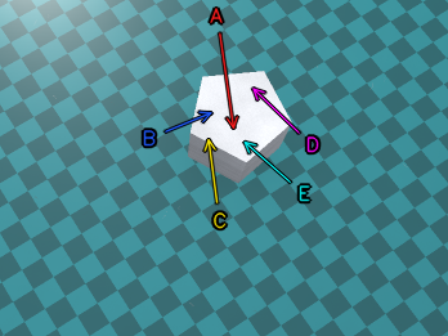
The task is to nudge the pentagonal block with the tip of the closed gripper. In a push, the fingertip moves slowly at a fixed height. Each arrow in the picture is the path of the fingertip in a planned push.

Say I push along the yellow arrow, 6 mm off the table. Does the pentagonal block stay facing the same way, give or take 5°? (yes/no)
no
